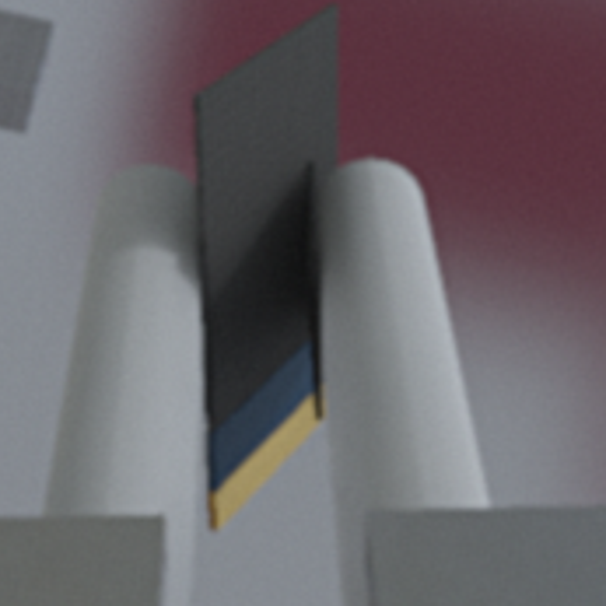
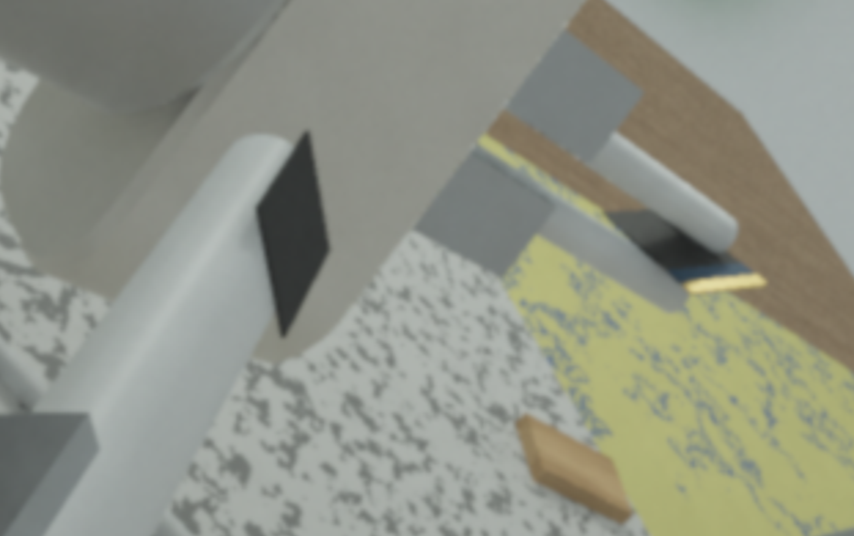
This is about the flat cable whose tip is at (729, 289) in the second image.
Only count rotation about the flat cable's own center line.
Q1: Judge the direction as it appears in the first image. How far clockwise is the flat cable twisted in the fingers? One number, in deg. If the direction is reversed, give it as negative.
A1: 30

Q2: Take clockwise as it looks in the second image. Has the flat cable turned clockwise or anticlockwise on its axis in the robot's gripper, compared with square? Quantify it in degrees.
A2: anticlockwise, 30°
